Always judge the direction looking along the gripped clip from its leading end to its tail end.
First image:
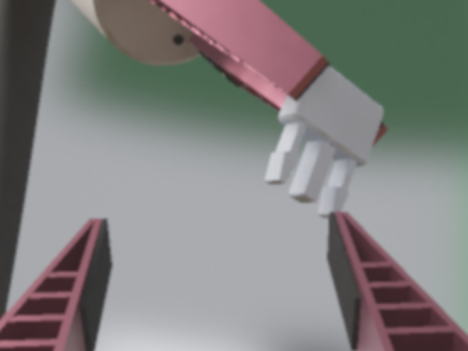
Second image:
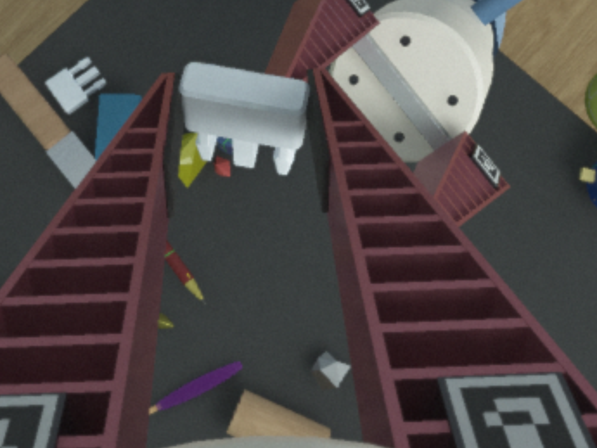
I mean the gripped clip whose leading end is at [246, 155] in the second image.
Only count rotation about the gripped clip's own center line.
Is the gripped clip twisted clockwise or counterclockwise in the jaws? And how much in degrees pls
Counterclockwise, 14°
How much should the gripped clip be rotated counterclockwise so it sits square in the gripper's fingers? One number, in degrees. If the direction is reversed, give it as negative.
-14
